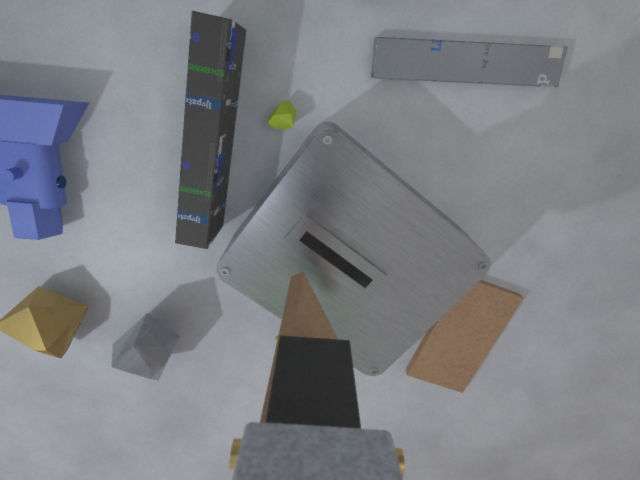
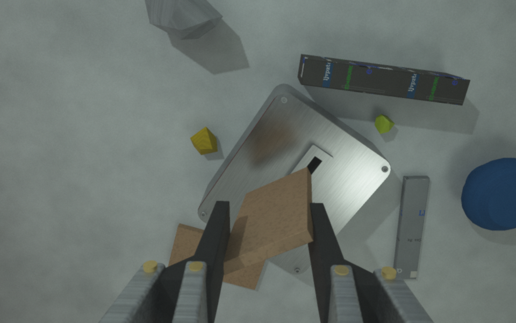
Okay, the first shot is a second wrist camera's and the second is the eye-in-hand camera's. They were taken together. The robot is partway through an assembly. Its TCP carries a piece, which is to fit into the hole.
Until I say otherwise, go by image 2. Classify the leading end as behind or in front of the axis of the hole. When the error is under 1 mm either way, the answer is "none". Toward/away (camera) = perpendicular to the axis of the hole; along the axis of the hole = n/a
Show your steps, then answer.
Image 2: leading end at (278,184), hole at (299,182)
Image 1: leading end at (316,310), hole at (336,260)
Let g be the gap along the axis, d the offset away from image 2's camera, and s the offset to the right in image 2
s ≈ -13.5 mm
In image 2 it looks -1.0 mm out along the axis: 0.4 g + 0.91 d + 0.06 s = -1.0
In image 1 it looks -10.7 mm across the axis (right is positive): 1.0 d + 0.05 s = -10.7
Solving: g = 22.3 mm, d = -10.0 mm
=> In front
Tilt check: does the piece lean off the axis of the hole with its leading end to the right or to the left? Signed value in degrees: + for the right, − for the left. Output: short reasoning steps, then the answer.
Leading end at (278,184)
50 mm back along its center line: (270,223)
If it were straight, that would be at (279,227)
The difference has a component of 8.7 px to the left
At about 2.14 px/mm, that's 8.7 / 2.14 = 4.1 mm
Its back end leans asin(4.1 / 50) = 5° that way, so its leading end points to the right
=> 5
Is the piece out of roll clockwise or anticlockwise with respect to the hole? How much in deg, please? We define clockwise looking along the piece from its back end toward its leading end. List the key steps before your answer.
Across its leading end, its midline runs from (248,197) to (309,170)
Matched to the hole, that would run from (259,209) to (298,158)
So it's rolled about 28° clockwise
=> Clockwise, 28 degrees
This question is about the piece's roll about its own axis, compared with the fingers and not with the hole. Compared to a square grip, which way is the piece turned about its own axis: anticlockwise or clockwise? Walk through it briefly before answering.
Across its leading end, its midline runs from (248,197) to (309,170)
Square in the fingers, that would run from (244,182) to (312,186)
So it's rolled about 28° anticlockwise
=> Anticlockwise
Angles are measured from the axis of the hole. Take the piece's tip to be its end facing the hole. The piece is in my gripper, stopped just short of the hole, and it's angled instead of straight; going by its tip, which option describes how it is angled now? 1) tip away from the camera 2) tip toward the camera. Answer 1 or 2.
1
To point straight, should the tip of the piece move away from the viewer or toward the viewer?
toward
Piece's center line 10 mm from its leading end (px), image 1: (315,325)
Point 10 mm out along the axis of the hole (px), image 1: (337,269)
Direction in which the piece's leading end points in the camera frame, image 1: [0.05, -0.45, 0.89]
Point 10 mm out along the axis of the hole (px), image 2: (300,188)
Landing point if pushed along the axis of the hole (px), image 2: (277,170)
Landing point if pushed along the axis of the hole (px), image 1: (317,286)
